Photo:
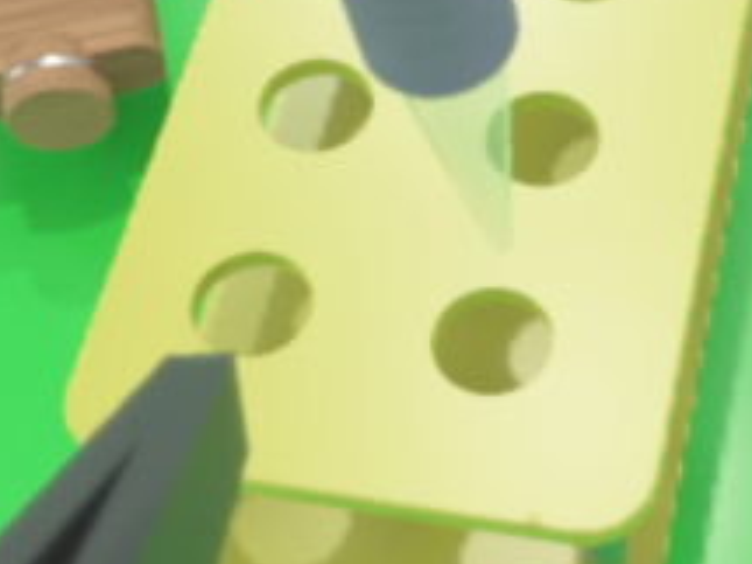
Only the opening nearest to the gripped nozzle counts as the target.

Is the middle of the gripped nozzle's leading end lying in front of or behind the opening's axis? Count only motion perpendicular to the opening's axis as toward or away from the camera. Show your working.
Tip at [501, 244], opening at [492, 340]
Gap along the axis ≈ 29.5 mm
Pushed straight in, it lands at [524, 395]
Its miss has a component of 59.0 px toward the viewer
Scale that way ≈ 8.73 px/mm
Offset = 59.0 / 8.73 = 6.8 mm
=> In front
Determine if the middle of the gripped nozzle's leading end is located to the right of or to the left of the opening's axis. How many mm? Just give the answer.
Right, 2.3 mm
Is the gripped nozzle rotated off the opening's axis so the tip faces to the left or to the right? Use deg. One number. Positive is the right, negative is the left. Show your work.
Tip at [501, 244]
30 mm back along its center line: [440, 35]
If it were straight, that would be at [469, 30]
The difference has a component of 30.1 px to the left
At about 13.89 px/mm, that's 30.1 / 13.89 = 2.2 mm
Its top leans asin(2.2 / 30) = 4° that way, so its tip points to the right
=> +4
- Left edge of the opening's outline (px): [430, 350]
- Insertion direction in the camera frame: [-0.03, 0.48, 0.88]
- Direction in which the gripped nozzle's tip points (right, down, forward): [0.04, 0.47, 0.88]
